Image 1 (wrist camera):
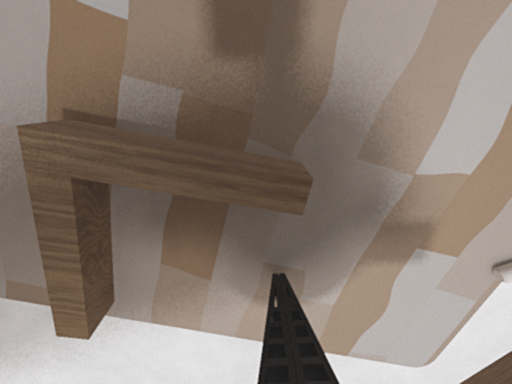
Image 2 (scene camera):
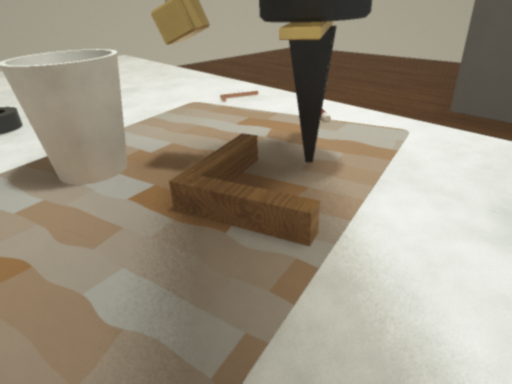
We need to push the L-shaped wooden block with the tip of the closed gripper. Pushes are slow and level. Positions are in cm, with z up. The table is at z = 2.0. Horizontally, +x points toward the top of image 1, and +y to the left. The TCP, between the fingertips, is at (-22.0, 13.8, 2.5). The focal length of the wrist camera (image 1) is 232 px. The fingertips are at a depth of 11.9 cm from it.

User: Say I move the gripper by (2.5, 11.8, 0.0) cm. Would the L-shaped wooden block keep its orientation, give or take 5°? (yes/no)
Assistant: no

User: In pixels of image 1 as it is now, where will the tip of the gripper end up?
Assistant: (26, 239)

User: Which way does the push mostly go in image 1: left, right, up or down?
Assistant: left
